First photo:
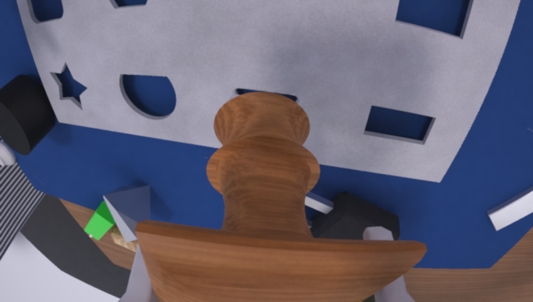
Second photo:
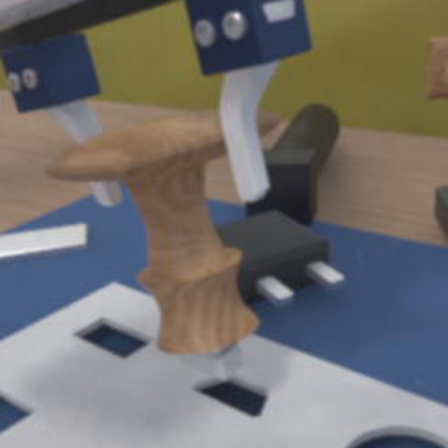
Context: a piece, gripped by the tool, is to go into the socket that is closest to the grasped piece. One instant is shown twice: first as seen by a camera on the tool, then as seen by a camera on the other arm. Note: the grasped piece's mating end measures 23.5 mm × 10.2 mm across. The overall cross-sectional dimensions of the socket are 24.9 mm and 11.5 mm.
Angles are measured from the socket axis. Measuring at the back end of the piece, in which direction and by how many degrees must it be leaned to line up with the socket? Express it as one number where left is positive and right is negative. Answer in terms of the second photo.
-8°
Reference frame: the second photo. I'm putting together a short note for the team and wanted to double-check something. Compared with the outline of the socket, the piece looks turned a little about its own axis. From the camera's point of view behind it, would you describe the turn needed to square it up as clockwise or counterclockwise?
Counterclockwise
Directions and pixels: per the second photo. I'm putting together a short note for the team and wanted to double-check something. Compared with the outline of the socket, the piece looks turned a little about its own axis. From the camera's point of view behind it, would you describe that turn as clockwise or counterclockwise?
Clockwise
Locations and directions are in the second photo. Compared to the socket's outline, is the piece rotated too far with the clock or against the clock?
with
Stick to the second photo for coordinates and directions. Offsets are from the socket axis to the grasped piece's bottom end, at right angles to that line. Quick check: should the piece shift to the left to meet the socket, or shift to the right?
It should shift to the right.
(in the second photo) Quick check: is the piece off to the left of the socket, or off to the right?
It's off to the left.
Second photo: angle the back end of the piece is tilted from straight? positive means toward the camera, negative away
-11°
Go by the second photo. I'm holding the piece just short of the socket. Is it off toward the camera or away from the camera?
It's off toward the camera.
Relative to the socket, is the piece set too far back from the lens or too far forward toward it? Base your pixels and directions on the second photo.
Too far forward toward the lens, 3.1 mm.
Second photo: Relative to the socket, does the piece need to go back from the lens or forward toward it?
Back from the lens, 3.1 mm.
